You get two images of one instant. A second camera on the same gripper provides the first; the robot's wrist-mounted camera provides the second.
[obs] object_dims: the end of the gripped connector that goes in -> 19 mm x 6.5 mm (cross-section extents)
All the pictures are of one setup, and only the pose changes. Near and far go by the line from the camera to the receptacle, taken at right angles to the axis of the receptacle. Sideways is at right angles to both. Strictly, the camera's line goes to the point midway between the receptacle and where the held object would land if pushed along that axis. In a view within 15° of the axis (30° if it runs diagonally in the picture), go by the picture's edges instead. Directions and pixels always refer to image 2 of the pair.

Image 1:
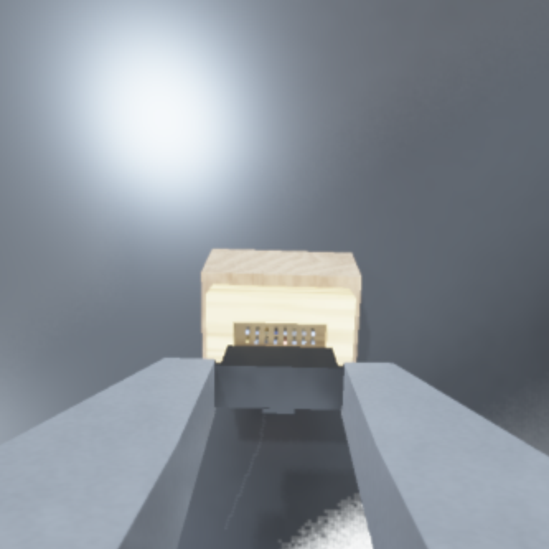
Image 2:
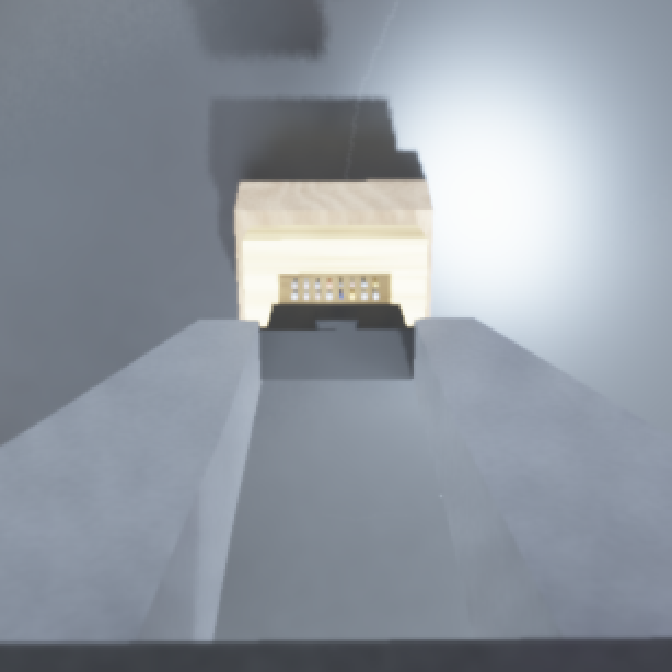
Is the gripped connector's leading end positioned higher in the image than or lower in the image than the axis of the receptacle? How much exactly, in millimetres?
0 mm
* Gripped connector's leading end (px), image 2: (336, 323)
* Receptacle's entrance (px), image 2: (335, 293)
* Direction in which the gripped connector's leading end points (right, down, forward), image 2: [-0.01, -0.34, 0.94]

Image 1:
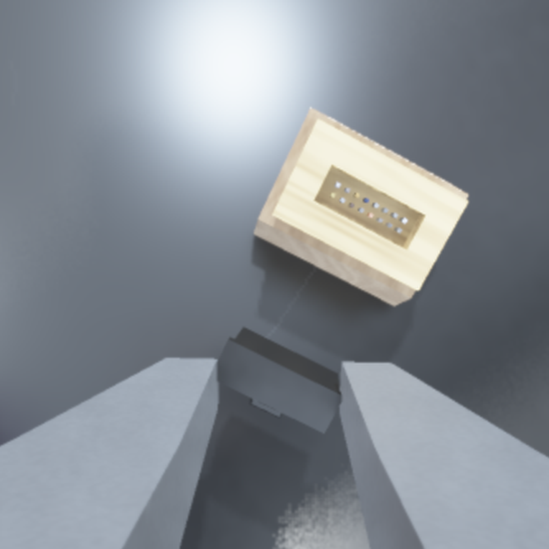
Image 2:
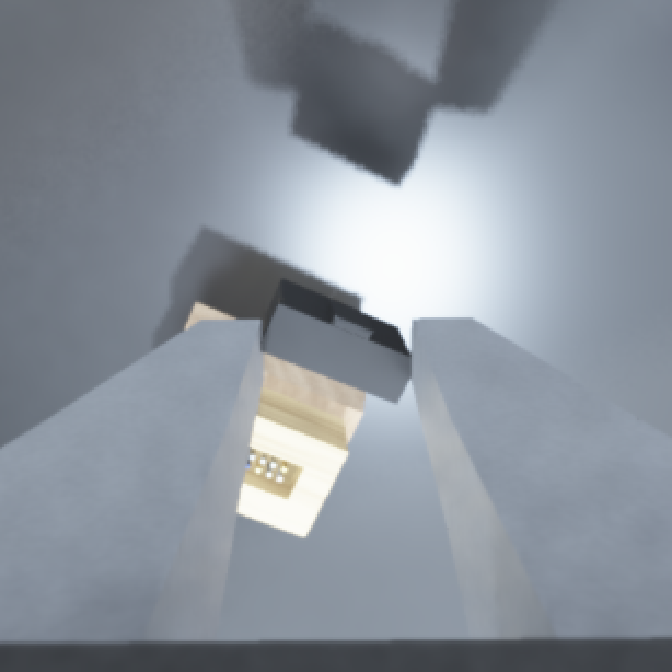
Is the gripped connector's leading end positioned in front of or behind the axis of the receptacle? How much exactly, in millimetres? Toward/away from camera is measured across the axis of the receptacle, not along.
In front, 29 mm
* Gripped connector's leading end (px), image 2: (331, 320)
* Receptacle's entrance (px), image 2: (243, 464)
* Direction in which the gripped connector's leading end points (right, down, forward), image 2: [-0.08, -0.37, 0.92]

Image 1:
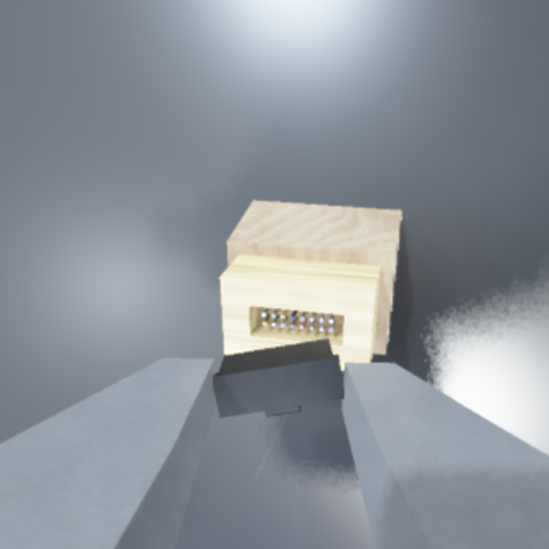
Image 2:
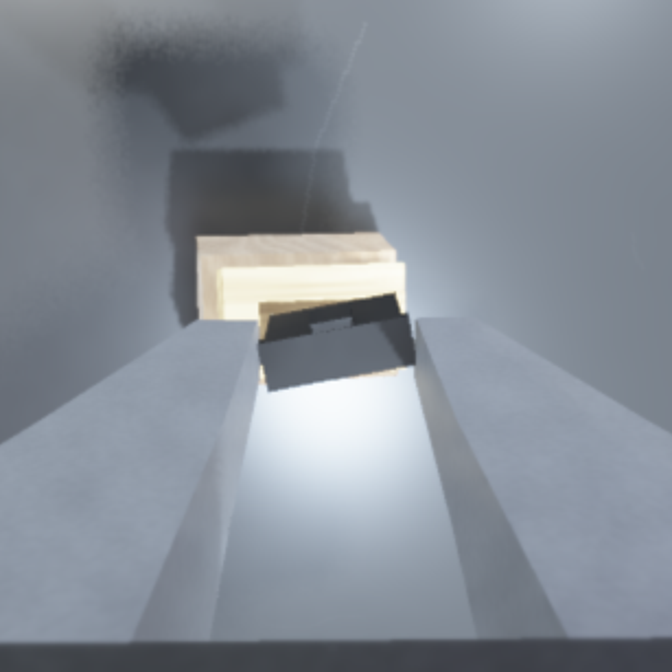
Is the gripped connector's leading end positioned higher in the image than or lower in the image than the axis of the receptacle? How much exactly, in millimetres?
0 mm
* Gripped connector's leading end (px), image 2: (336, 323)
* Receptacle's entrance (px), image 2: (317, 320)
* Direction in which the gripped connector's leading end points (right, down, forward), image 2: [-0.01, -0.34, 0.94]

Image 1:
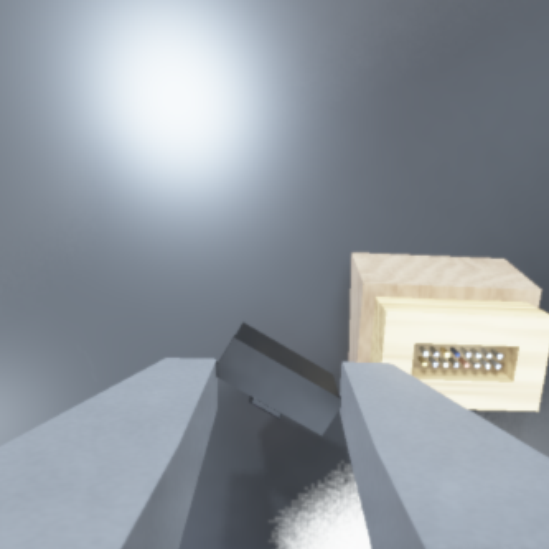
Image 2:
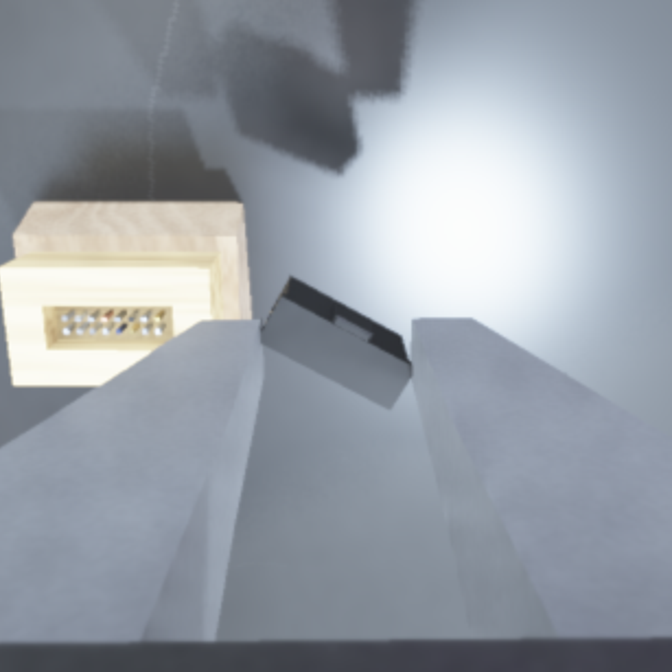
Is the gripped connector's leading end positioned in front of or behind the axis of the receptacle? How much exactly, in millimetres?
In front, 17 mm
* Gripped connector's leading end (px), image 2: (336, 323)
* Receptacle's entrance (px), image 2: (108, 328)
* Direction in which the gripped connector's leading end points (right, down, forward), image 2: [-0.01, -0.34, 0.94]
